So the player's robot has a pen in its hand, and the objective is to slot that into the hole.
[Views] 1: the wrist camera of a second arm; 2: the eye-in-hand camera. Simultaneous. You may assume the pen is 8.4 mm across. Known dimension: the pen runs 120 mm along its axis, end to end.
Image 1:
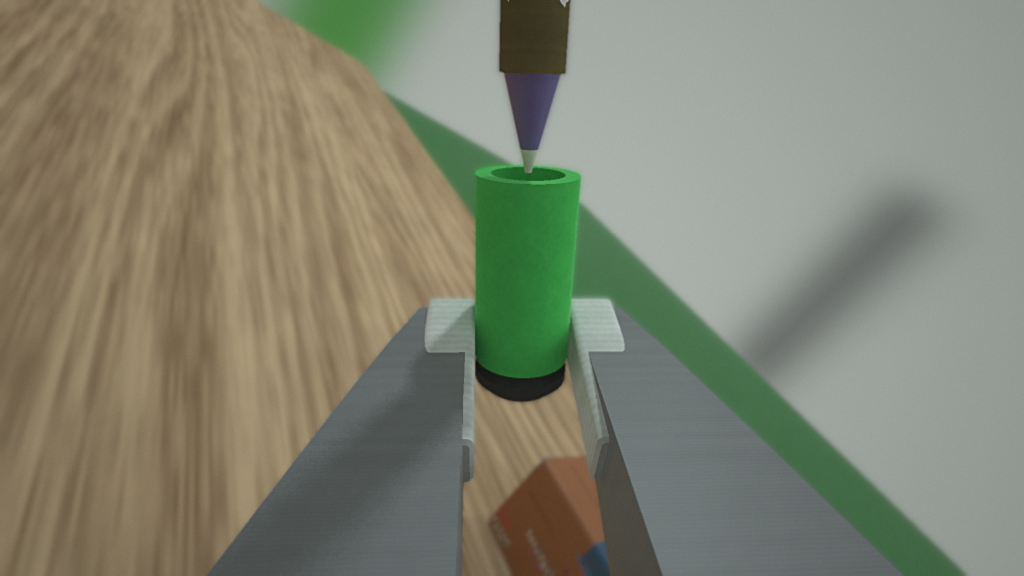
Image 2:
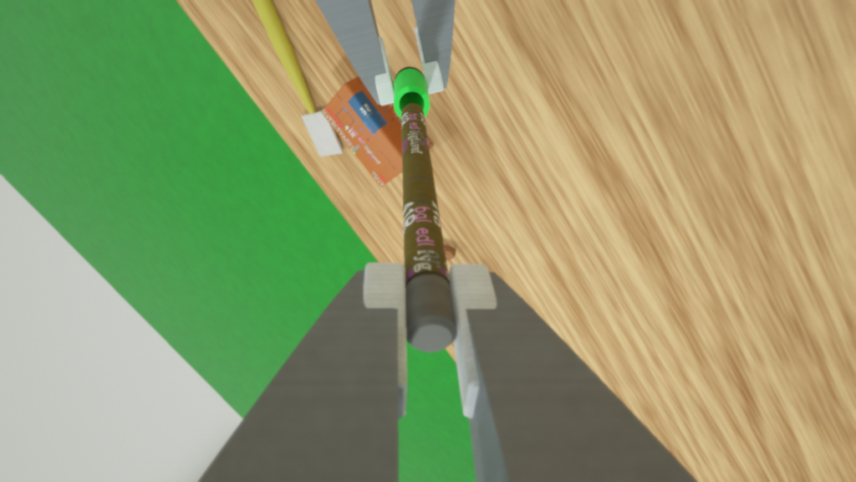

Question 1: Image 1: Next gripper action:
It's lined up and straight, so slide it straight in.
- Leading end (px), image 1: (528, 172)
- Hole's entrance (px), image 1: (528, 173)
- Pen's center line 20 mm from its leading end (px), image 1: (535, 1)
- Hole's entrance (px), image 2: (411, 104)
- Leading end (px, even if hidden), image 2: (411, 104)
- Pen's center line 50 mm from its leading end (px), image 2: (416, 157)
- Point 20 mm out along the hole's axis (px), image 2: (413, 122)
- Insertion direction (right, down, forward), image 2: [-0.06, -0.57, 0.82]
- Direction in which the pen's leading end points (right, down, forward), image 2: [-0.06, -0.57, 0.82]
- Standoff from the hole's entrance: 0 mm
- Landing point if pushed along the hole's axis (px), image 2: (411, 104)
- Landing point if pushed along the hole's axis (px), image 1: (528, 173)

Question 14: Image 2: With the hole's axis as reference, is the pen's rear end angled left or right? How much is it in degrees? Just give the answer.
0°
